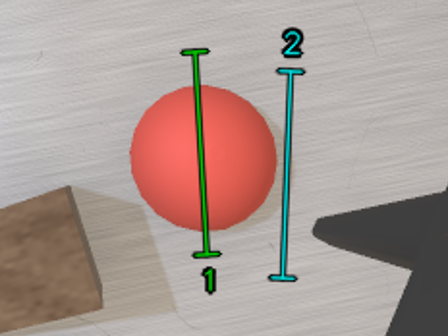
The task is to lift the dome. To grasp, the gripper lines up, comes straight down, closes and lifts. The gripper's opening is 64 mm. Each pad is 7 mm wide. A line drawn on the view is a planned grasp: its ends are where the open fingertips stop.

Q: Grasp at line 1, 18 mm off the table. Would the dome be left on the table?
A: Yes.
